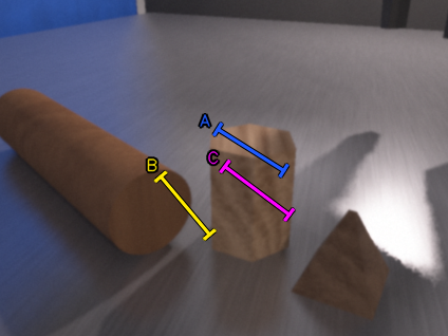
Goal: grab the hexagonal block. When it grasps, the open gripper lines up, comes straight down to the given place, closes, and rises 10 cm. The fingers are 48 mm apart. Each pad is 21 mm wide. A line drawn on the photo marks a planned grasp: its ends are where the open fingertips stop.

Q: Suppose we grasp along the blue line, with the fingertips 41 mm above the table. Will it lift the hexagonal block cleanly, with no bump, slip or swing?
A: Yes
